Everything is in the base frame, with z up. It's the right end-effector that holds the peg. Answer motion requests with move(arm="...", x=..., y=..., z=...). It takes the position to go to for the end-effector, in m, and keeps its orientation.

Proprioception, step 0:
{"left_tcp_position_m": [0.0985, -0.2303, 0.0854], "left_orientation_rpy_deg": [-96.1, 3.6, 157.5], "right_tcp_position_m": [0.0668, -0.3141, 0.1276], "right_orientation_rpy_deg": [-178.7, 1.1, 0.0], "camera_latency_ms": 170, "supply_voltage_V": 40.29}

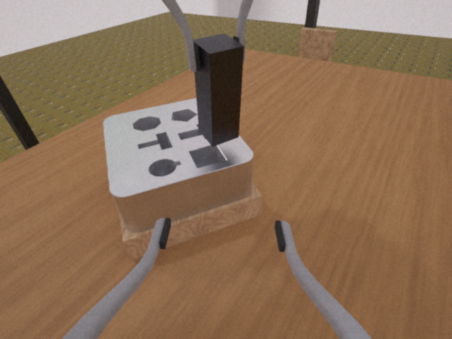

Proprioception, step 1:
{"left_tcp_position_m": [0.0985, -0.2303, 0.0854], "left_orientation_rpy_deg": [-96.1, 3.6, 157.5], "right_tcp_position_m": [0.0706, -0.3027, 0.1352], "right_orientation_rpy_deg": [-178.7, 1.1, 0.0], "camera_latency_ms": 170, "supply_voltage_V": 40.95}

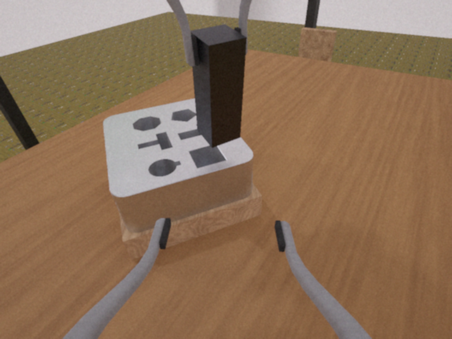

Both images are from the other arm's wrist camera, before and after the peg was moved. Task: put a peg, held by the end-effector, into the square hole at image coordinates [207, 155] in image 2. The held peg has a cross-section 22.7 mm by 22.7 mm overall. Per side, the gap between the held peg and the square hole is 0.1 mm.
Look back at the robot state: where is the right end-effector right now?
[0.0706, -0.3027, 0.1352]
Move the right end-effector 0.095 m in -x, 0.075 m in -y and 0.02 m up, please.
move(arm="right", x=-0.0244, y=-0.3777, z=0.1552)
